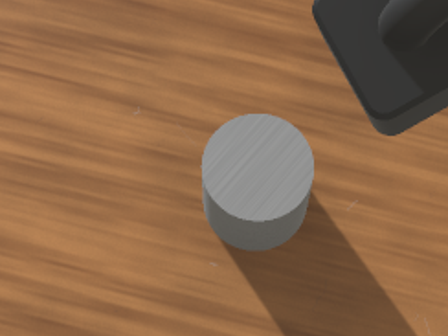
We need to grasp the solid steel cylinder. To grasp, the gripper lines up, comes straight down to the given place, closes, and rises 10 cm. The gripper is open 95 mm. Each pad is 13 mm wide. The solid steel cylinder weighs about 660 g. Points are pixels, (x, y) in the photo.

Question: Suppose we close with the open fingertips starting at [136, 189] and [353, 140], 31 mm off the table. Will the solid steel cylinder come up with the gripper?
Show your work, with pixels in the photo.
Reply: Way in: clear.
The fingers overlap it by 19 mm from their tips.
Width at the pads: 46 mm
Once gripped, the pads press on it head-on.
Weight: about 660 g
Center of mass: [256, 184], 8 mm horizontally from the middle of where it's gripped
The pads can hold that.
Answer: Yes
